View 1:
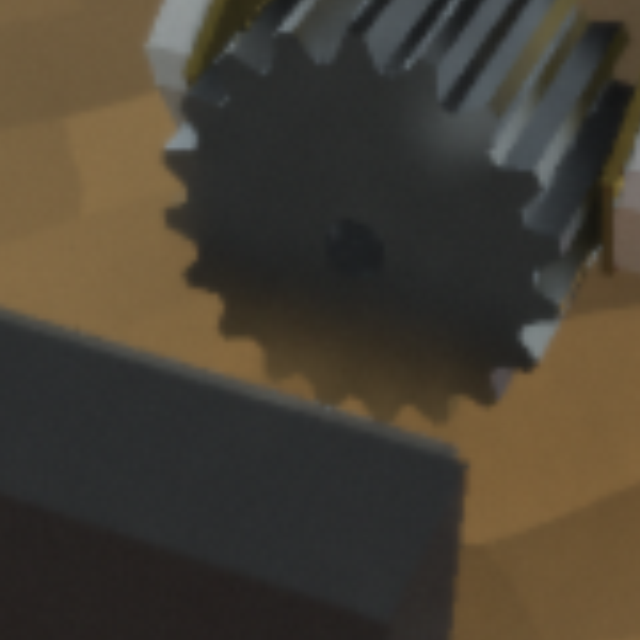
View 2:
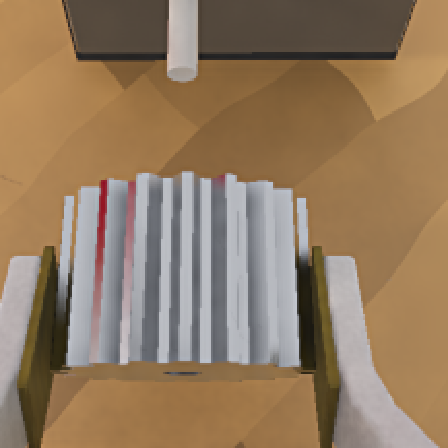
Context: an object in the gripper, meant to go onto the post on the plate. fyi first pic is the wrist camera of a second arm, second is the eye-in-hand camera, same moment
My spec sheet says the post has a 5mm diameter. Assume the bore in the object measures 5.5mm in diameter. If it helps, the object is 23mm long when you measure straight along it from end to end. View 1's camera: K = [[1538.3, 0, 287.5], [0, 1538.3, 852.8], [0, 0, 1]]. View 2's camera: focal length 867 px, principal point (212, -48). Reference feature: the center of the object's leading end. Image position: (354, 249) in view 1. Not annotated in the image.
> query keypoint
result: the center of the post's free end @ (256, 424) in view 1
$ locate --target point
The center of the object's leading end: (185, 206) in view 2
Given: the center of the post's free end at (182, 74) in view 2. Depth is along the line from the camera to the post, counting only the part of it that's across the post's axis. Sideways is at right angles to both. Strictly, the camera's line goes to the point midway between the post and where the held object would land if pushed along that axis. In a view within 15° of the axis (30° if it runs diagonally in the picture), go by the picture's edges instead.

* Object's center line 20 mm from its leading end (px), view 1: (439, 123)

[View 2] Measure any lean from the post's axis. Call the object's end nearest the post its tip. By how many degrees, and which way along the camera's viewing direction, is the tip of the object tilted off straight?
5° toward the camera

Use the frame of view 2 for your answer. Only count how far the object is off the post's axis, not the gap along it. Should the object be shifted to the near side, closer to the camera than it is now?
Yes
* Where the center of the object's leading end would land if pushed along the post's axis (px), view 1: (247, 429)
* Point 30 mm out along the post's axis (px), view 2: (178, 260)
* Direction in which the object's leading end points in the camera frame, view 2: [0.00, -0.87, 0.50]
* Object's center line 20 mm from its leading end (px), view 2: (183, 351)

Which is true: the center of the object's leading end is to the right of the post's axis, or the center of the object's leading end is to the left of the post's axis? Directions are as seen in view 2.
Right

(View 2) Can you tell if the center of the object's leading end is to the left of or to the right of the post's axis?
Right
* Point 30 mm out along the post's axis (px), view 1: (400, 180)
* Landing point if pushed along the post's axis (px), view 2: (187, 76)
